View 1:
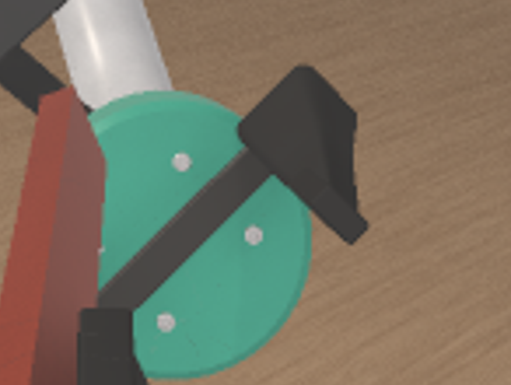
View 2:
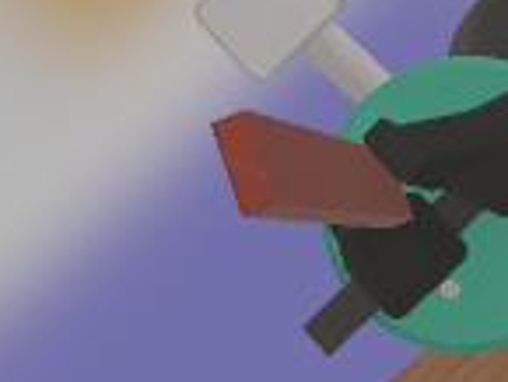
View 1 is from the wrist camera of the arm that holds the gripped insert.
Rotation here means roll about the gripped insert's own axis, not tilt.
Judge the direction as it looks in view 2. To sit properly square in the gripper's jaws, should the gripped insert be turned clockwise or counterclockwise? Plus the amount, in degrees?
Counterclockwise, 23 degrees
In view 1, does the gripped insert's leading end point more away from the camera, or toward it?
Away
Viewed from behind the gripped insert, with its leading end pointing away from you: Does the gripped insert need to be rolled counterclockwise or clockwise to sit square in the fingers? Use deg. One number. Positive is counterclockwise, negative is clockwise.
-23
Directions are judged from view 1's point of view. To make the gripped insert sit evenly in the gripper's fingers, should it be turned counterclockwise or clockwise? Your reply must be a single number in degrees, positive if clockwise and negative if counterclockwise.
23
